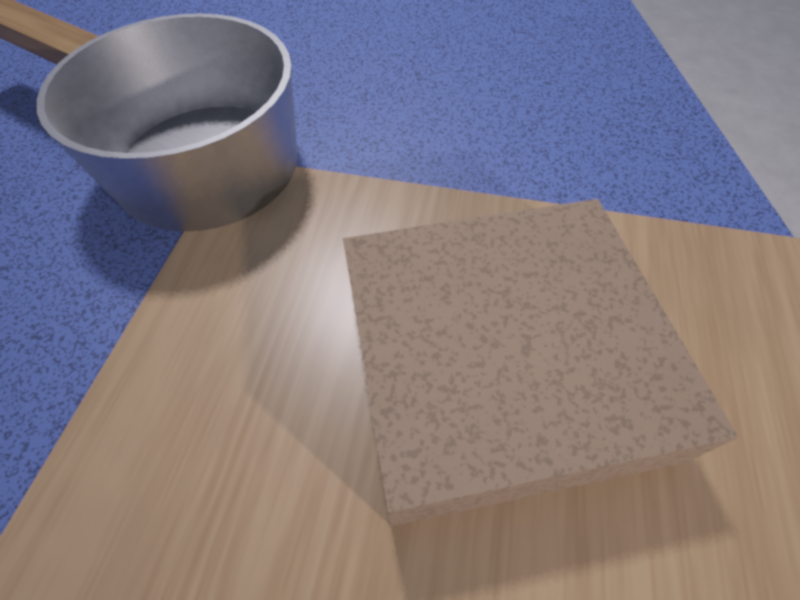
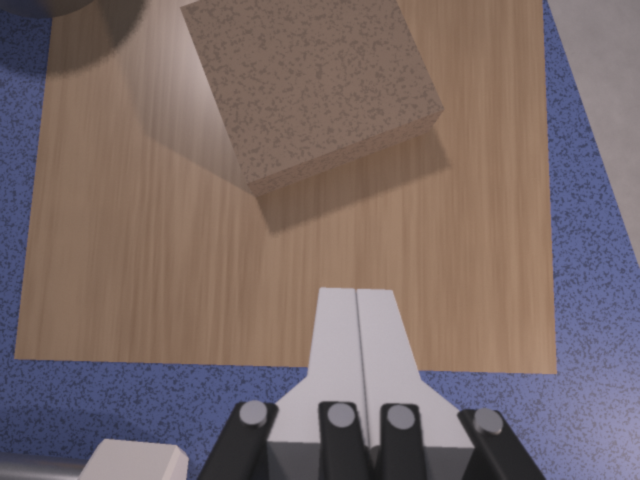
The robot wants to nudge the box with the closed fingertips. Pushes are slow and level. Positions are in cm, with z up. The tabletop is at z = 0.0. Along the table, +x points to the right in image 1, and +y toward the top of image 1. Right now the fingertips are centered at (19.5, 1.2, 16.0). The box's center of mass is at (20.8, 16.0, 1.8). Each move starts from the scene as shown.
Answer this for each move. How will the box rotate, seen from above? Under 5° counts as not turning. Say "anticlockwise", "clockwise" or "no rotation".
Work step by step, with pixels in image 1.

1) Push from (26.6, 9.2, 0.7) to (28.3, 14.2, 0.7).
Center of mass: (505, 344)
Path: (673, 513) to (676, 391)
Looking along the push, its line passes 7.7 cm right of the center of mass.
Pushing on the right turns it counterclockwise.
Answer: anticlockwise

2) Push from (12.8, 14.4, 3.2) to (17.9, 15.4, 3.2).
Center of mass: (505, 344)
Path: (319, 365) to (443, 343)
The line of the push goes through the center of mass.
That leaves almost no lever to turn it.
Answer: no rotation

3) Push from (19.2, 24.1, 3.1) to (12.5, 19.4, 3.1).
Center of mass: (505, 344)
Path: (459, 193) to (323, 267)
Looking along the push, its line passes 7.6 cm right of the center of mass.
Pushing on the right turns it counterclockwise.
Answer: anticlockwise
